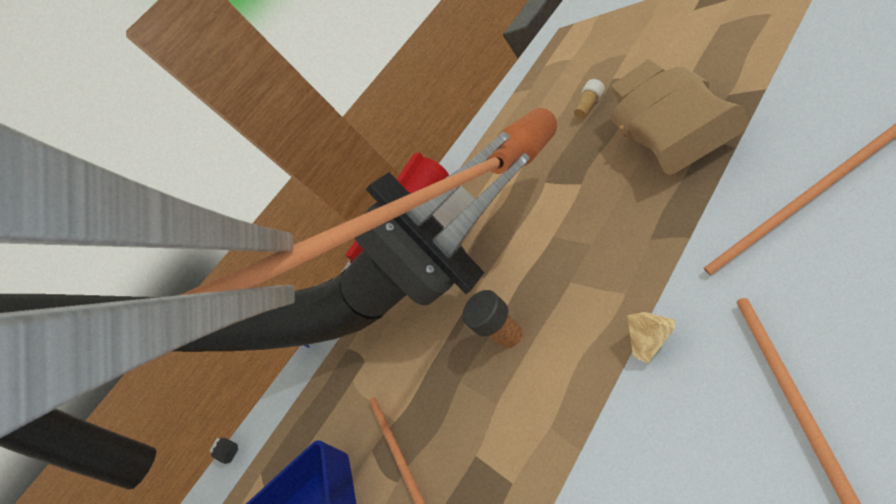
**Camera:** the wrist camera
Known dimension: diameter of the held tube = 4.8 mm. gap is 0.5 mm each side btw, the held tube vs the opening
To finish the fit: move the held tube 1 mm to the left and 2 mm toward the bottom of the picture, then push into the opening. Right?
No. Tilt the held tube's rear end 8° to the right, pivoting on its leading end. Then make that move, and guide it straight in.
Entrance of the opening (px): (498, 163)
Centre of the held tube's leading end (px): (494, 162)
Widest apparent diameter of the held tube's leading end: 10 px
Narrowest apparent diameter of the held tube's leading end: 9 px
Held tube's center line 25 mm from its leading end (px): (472, 173)
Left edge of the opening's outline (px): (492, 162)
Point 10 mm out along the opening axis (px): (492, 167)
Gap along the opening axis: 9 mm
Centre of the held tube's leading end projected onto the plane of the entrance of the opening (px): (499, 158)
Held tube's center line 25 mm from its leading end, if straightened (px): (479, 175)
